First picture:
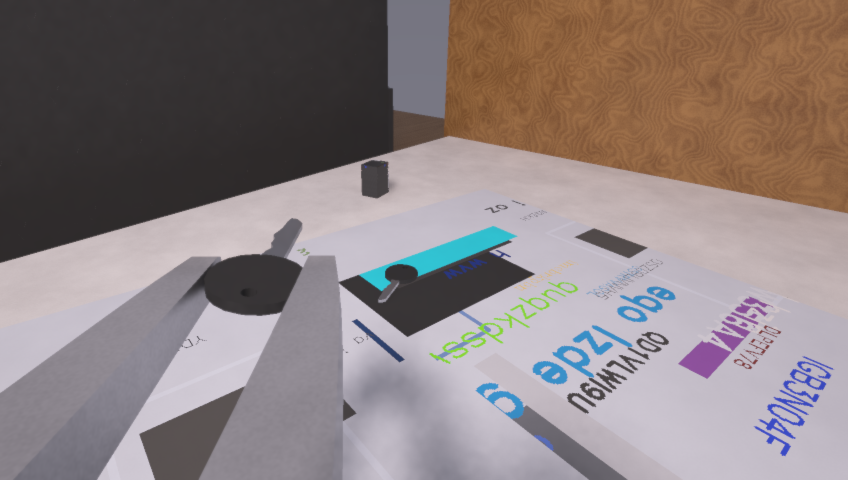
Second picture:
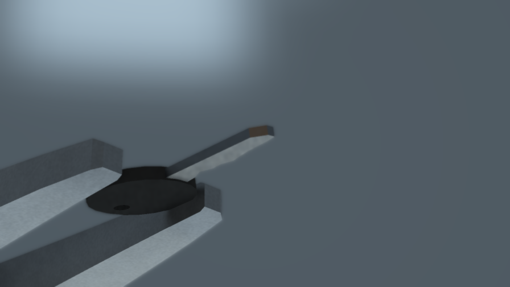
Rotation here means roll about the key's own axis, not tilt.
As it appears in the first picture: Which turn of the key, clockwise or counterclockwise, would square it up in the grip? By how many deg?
counterclockwise, 10°
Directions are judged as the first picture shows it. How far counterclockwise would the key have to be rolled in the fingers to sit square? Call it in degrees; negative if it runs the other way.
10
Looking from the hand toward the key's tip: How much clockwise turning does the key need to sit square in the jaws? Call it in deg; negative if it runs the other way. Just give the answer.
-10
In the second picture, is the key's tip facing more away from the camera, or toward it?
toward
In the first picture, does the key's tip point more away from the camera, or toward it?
away
